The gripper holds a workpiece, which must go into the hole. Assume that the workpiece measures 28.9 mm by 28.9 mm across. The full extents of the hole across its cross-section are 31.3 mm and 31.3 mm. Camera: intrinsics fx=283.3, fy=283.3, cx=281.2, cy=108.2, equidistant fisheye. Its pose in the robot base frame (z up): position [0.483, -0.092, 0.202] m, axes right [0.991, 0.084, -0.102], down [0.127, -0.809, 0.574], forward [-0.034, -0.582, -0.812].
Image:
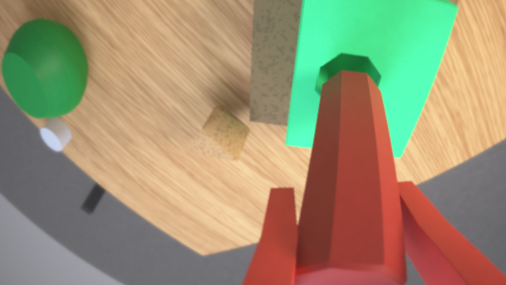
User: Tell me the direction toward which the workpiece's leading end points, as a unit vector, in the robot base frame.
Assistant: [0.10, -0.03, -0.99]
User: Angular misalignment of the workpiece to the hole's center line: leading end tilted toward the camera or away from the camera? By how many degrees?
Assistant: Away, 4°
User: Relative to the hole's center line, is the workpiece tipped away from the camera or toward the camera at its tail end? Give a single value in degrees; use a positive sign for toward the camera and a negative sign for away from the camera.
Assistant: +4
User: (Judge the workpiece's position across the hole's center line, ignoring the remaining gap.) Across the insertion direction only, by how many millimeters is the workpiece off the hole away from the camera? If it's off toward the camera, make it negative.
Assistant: +2.9 mm
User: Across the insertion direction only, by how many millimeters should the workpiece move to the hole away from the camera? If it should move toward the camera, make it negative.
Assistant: -2.9 mm
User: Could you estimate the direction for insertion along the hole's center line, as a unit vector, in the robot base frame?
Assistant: [0.00, 0.00, -1.00]
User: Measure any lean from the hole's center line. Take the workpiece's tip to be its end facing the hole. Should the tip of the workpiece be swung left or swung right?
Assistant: It should be swung left.
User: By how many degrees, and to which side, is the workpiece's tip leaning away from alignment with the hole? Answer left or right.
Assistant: 4 degrees, right
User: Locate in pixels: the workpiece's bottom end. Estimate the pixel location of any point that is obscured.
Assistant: (350, 97)
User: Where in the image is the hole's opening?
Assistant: (348, 83)
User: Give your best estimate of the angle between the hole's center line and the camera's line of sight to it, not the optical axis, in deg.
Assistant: 30°
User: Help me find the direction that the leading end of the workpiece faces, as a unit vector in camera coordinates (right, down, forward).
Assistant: [0.19, -0.53, 0.82]
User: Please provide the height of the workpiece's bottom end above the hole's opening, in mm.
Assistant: 8.9 mm
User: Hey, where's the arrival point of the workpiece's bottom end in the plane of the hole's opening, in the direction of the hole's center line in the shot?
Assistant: (348, 87)
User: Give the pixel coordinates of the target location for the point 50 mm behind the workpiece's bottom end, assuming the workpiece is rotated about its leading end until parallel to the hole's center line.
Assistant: (362, 173)
